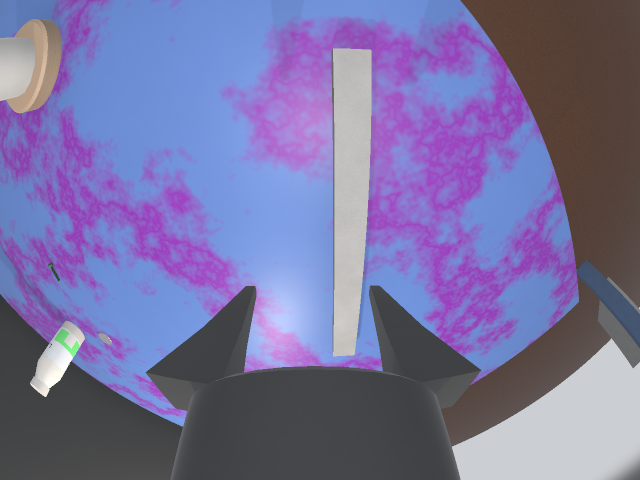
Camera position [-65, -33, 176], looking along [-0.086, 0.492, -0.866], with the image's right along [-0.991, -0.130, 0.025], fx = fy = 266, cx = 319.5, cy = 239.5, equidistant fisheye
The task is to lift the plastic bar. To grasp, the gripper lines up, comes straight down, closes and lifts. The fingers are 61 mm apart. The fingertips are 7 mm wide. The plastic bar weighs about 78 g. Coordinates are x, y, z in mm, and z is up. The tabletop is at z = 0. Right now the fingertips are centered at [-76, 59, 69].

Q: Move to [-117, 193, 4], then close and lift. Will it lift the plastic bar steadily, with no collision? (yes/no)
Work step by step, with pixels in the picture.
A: Open fingertips: [308, 348] and [365, 346]
Their height above the table: 4 mm
Way in: clear.
The fingers overlap it by 10 mm from their tips.
Width at the pads: 21 mm
Once gripped, the pads press on it head-on.
Weight: about 78 g
Center of mass: [348, 241], 131 mm horizontally from the middle of where it's gripped
The pads can hold that.
Answer: yes

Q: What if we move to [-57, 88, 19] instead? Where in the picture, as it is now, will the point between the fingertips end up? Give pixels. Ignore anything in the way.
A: [283, 274]

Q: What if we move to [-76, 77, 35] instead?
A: [309, 276]
